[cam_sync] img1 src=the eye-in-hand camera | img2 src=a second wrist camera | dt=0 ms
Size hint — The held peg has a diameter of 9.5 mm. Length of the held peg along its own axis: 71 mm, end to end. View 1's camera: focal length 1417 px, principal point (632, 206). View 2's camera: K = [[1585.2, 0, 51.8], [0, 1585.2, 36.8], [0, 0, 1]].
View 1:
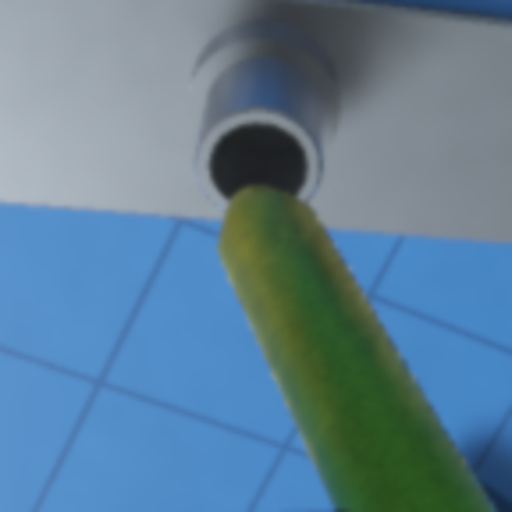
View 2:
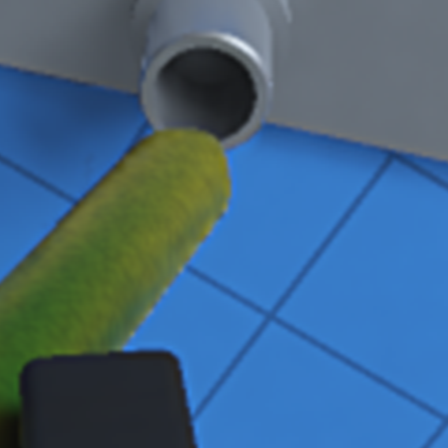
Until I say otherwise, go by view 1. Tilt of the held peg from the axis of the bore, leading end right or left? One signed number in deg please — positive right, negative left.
-15

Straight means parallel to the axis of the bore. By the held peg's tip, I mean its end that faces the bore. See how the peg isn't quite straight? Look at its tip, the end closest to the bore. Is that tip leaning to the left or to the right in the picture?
Left

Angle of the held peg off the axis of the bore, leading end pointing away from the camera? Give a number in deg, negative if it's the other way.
-1

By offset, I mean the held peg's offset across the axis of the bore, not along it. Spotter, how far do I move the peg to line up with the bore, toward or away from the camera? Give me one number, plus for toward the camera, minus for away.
-1 mm

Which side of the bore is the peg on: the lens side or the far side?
the lens side
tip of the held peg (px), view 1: (256, 212)
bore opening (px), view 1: (259, 167)
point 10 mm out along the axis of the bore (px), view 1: (255, 207)
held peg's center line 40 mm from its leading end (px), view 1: (386, 459)
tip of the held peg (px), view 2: (196, 159)
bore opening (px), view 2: (204, 95)
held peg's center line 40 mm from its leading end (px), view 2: (20, 363)
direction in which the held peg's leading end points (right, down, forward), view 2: [0.37, -0.26, 0.89]
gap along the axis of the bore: 13 mm
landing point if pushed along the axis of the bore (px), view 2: (201, 103)
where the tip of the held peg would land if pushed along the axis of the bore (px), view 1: (261, 159)

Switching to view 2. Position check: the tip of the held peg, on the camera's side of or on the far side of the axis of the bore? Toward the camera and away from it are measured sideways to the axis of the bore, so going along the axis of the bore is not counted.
far side

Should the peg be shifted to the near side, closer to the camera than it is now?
Yes
